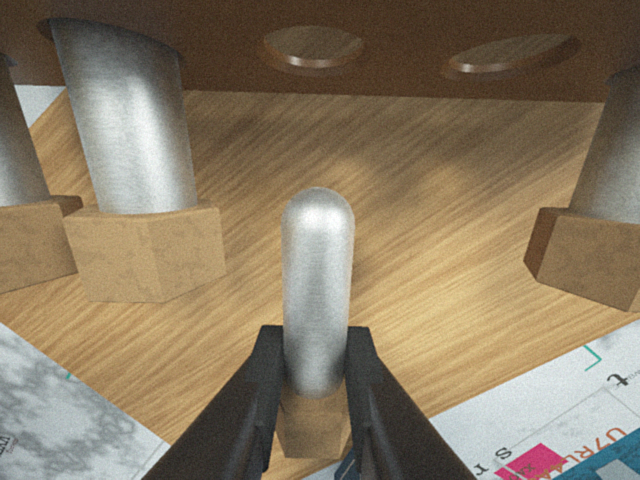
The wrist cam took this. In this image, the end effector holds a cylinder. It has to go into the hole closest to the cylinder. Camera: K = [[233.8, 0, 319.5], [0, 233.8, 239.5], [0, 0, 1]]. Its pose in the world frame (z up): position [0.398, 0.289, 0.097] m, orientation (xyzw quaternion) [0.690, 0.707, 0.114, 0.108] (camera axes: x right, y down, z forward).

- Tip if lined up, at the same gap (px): [312, 188]
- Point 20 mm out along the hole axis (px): [312, 166]
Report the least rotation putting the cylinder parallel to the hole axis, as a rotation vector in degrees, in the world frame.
[0, 0, 0]
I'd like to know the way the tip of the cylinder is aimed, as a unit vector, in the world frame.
[-1.00, 0.00, -0.01]
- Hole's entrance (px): [314, 57]
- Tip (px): [318, 187]
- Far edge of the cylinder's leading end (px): [318, 187]
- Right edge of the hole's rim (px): [362, 58]
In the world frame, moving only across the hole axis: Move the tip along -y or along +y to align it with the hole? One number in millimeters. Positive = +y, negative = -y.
-1.5
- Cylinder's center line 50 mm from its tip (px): [314, 356]
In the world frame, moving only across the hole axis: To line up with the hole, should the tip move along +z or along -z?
+z
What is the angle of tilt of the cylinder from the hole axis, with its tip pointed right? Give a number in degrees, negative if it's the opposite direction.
0
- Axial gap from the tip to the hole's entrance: 24.9 mm
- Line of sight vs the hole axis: 70°
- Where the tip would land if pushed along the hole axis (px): [321, 63]
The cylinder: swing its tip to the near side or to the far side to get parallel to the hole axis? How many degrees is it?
0°
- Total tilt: 0°
